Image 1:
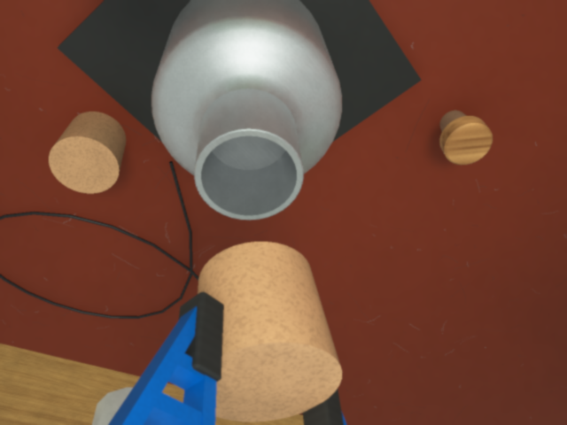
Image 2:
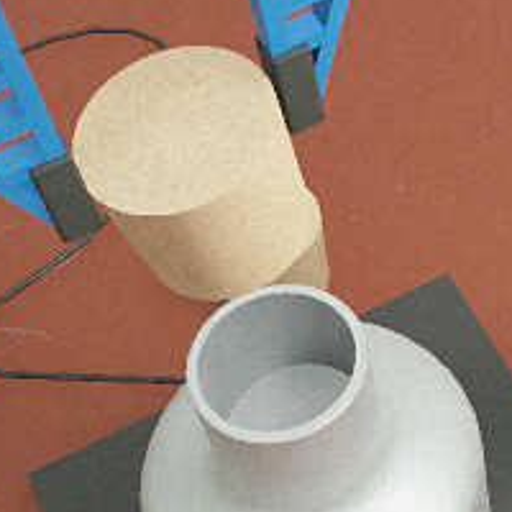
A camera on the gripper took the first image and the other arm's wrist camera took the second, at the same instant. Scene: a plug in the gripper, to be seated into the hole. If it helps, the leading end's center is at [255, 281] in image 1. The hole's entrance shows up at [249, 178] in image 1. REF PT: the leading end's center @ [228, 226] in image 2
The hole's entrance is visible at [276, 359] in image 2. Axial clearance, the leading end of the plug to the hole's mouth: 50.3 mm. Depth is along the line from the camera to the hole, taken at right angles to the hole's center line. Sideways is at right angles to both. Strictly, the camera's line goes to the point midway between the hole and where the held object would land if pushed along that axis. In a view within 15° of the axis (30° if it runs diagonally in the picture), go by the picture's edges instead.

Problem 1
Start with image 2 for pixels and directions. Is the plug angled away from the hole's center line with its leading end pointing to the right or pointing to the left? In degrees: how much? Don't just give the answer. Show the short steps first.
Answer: Leading end at [228, 226]
30 mm back along its center line: [176, 130]
If it were straight, that would be at [193, 122]
The difference has a component of 18.5 px to the left
At about 6.17 px/mm, that's 18.5 / 6.17 = 3.0 mm
Its back end leans asin(3.0 / 30) = 6° that way, so its leading end points to the right
Answer: 6° right
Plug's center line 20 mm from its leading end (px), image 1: [262, 344]
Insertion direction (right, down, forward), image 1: [-0.06, -0.61, 0.79]
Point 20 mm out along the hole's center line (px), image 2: [260, 309]
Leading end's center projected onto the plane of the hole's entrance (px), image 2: [274, 364]
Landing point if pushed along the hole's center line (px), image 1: [252, 178]
